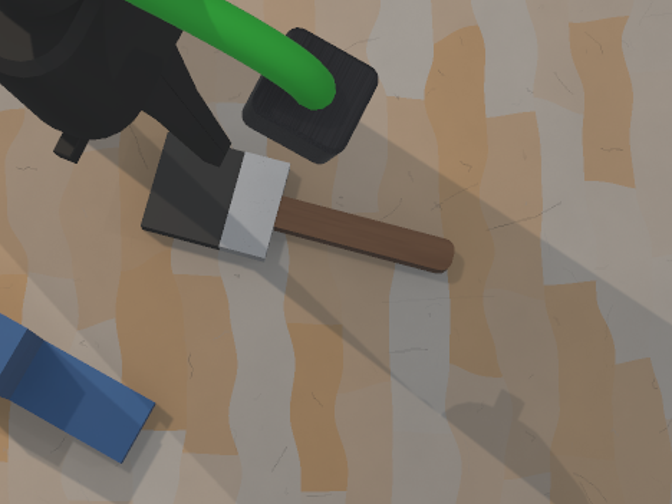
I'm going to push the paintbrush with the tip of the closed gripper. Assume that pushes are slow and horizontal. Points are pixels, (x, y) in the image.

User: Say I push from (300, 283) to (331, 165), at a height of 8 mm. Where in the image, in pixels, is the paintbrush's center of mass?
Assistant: (268, 210)

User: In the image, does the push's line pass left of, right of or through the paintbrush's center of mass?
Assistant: Right of it

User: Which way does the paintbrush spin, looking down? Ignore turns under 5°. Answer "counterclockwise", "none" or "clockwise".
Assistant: counterclockwise
